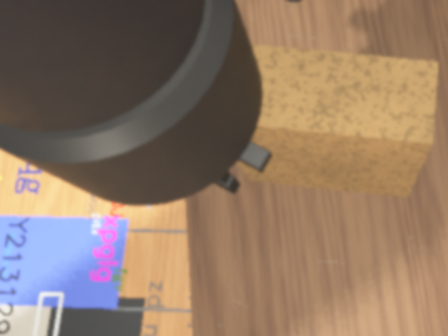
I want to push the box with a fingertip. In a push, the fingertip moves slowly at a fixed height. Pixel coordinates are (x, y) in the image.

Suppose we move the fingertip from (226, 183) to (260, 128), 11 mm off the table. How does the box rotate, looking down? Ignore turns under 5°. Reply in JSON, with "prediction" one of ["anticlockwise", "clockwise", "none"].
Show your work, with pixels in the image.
In the image, it goes mostly up.
The center of mass is at (329, 130). Projected to the push's height, it's at (331, 153).
The push's line passes left of the center of mass.
Pushing up, left of the center of mass, turns it clockwise.
Answer: {"prediction": "clockwise"}
